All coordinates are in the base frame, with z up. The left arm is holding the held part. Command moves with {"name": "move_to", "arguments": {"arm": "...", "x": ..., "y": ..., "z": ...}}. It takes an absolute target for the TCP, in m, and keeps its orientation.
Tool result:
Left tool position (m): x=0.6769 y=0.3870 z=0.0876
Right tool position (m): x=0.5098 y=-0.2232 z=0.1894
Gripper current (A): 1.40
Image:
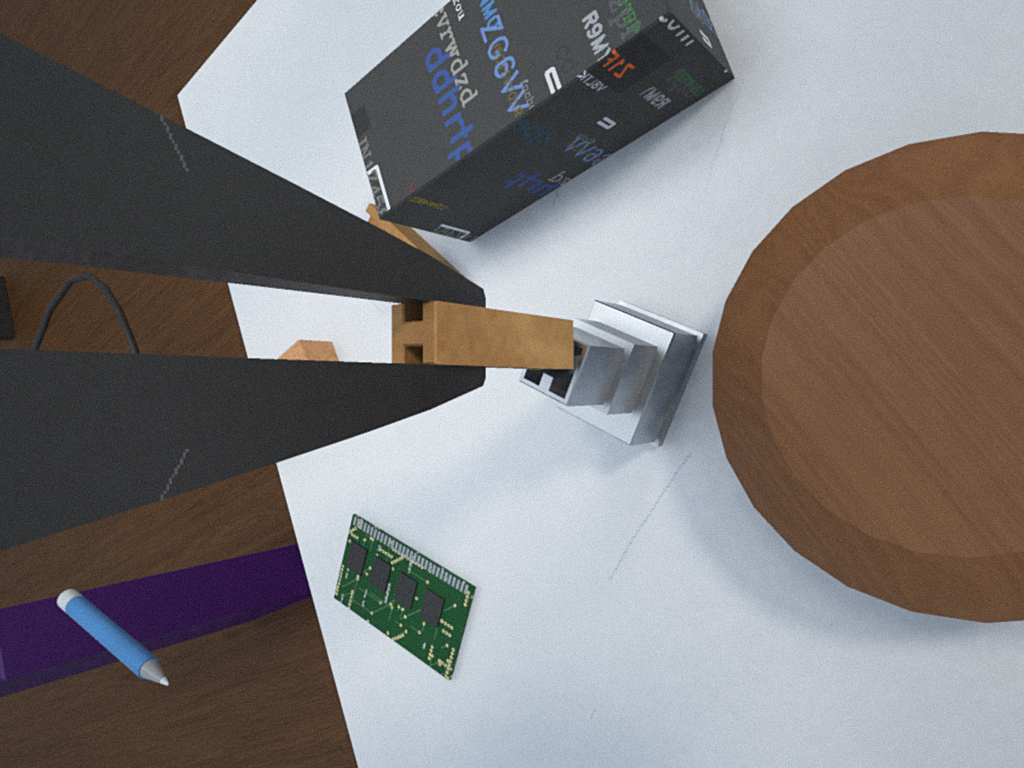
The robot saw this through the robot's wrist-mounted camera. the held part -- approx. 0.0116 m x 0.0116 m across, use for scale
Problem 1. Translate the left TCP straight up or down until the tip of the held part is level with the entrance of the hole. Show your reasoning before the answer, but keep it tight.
Now at x=0.6769 y=0.3870 z=0.0876
Move by x=0.0000 y=0.0000 z=-0.0016
x: 0.6769 + 0.0000 = 0.6769
y: 0.3870 + 0.0000 = 0.3870
z: 0.0876 - 0.0016 = 0.0860
Answer: {"name": "move_to", "arguments": {"arm": "left", "x": 0.6769, "y": 0.3870, "z": 0.0860}}
